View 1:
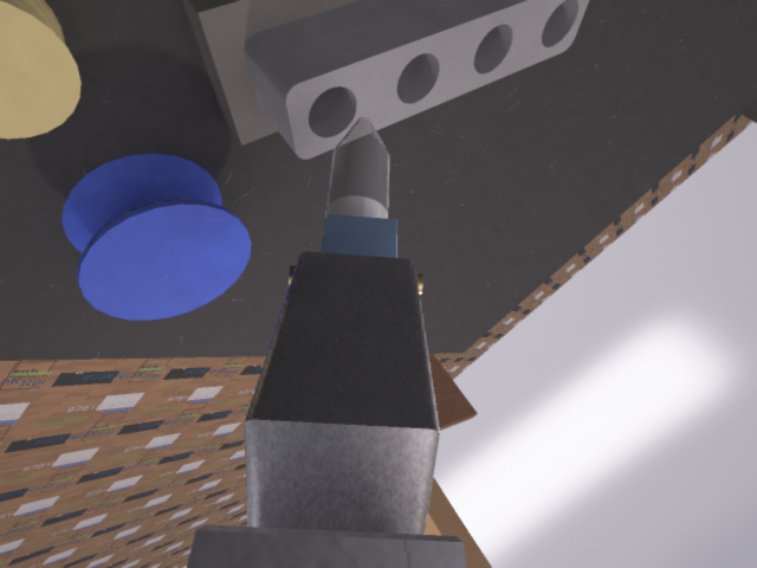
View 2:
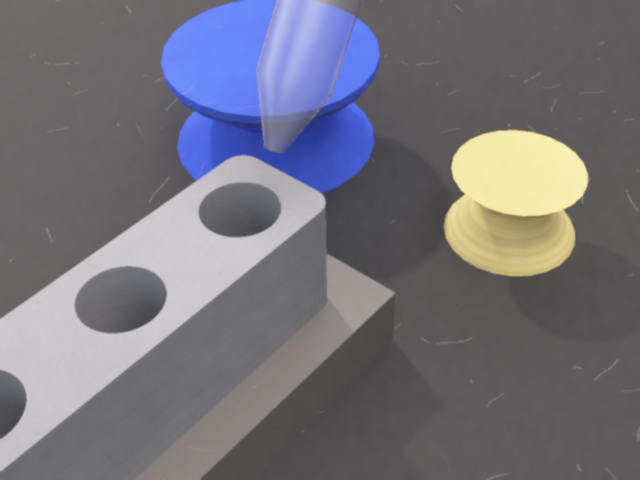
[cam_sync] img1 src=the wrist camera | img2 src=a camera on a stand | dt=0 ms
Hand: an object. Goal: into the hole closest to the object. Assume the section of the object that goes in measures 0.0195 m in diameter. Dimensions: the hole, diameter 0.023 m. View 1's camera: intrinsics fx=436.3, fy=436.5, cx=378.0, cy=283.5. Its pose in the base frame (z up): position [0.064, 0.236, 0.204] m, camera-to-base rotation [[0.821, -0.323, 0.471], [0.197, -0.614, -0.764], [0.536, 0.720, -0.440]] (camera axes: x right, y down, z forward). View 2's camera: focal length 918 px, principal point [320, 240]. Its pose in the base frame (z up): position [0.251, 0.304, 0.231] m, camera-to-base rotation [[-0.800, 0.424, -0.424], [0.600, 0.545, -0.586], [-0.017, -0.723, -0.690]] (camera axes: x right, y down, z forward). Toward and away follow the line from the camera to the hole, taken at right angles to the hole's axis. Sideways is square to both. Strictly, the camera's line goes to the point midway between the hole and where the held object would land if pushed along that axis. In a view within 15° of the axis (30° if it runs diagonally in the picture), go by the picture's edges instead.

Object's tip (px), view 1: [364, 122]
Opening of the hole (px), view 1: [333, 113]
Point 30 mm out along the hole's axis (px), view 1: [371, 155]
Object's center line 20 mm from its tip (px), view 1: [360, 163]
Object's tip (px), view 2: [273, 149]
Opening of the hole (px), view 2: [239, 209]
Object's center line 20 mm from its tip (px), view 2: [297, 72]
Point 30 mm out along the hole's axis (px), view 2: [230, 121]
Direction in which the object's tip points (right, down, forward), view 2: [-0.30, 0.92, 0.23]
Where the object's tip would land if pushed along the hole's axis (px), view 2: [278, 228]
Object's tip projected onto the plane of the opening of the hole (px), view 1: [328, 83]

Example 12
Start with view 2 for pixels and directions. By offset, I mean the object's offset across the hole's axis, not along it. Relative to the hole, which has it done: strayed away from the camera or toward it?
toward

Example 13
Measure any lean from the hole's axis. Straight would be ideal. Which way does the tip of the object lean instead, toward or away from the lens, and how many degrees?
Toward the lens, 28°

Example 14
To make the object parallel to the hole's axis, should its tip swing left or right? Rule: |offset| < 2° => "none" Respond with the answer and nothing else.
Right

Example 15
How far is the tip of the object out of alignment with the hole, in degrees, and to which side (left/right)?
21 degrees, left
